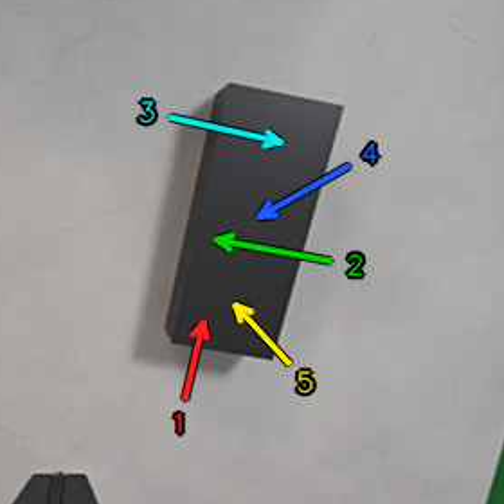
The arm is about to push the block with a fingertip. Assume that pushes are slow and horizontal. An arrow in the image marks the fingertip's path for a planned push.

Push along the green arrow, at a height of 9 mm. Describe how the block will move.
It slides, and turns clockwise by about 35° (seen from above).
